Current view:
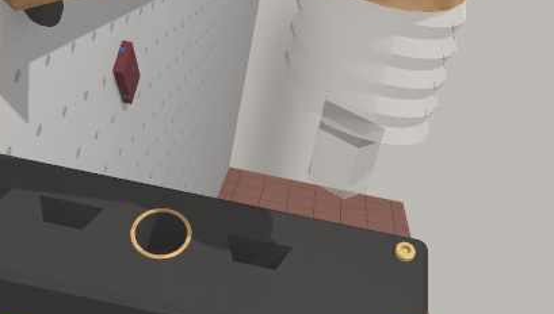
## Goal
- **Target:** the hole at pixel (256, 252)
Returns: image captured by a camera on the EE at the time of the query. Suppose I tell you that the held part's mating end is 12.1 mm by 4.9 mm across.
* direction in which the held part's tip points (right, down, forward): [-0.16, 0.84, 0.51]
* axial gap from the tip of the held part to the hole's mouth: 26.3 mm
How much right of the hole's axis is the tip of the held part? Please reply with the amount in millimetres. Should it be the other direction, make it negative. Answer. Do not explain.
11.2
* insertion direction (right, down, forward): [-0.12, 0.73, 0.67]
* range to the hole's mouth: 16.2 cm
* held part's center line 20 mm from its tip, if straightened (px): (352, 107)
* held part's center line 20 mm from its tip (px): (354, 93)
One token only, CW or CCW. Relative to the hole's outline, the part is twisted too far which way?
CW
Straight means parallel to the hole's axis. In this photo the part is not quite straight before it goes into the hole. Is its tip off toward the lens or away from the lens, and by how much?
Toward the lens, 11°
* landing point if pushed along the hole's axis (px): (310, 263)
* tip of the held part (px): (331, 183)
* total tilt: 11°
